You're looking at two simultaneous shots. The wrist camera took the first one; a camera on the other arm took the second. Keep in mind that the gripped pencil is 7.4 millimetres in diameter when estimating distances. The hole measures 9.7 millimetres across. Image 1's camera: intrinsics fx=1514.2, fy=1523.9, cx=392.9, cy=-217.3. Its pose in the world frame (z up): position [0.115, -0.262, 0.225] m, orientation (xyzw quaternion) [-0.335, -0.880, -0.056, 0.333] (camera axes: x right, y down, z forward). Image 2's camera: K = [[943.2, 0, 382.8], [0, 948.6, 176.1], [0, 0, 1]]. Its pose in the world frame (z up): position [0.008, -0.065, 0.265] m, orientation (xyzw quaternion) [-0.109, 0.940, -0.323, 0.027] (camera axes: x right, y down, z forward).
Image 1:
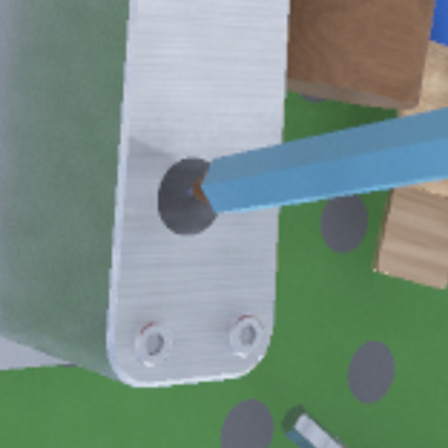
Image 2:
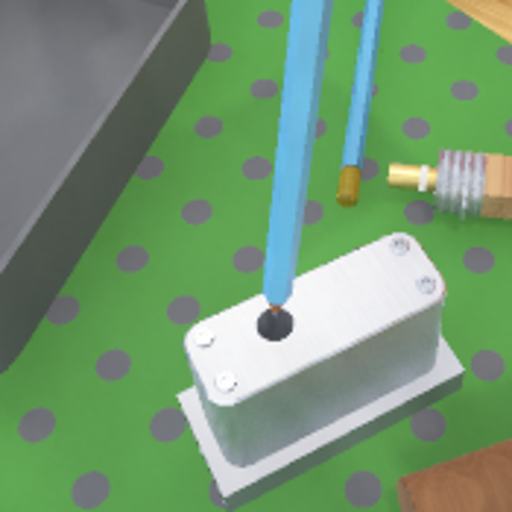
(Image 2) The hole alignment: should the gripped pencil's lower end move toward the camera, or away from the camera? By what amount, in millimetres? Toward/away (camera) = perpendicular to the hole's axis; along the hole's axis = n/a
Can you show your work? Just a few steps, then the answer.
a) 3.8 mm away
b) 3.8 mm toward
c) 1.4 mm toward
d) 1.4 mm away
Image 2: leading end at [274, 315], hole at [275, 324]
Image 1: leading end at [191, 192], hole at [190, 196]
Let g be the gap along the axis, d the offset away from image 2's camera, and s the offset to the right in image 2
s ≈ 0.3 mm
In image 2 it looks 2.3 mm out along the axis: 0.49 g + 0.87 d = 2.3
In image 1 it looks 0.0 mm out along the axis: 0.52 g - 0.84 d + 0.14 s = 0.0
Solving: g = 2.2 mm, d = 1.4 mm
Answer: c
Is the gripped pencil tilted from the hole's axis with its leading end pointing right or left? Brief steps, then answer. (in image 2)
Leading end at [274, 315]
50 mm back along its center line: [291, 177]
If it were straight, that would be at [258, 196]
The difference has a component of 35.8 px right
At about 4.73 px/mm, that's 35.8 / 4.73 = 7.6 mm
Its rear end leans asin(7.6 / 50) = 9° that way, so its leading end points left
Answer: Left
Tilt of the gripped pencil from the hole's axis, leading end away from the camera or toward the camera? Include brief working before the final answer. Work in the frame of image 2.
If it were straight, the gripped pencil would be seen about 30° from end-on
It's seen about 36° from end-on
Its rear end leans 36 - 30 = 6° away from the camera, so its leading end points toward the camera
Answer: Toward
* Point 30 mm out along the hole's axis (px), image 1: [328, 219]
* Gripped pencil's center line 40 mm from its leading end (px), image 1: [376, 157]
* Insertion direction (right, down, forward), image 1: [-0.62, 0.12, 0.77]
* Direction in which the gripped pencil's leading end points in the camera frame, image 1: [-0.59, 0.29, 0.75]
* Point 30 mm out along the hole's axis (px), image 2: [265, 259]
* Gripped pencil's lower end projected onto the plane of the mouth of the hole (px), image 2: [275, 319]
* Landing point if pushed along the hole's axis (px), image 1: [182, 191]
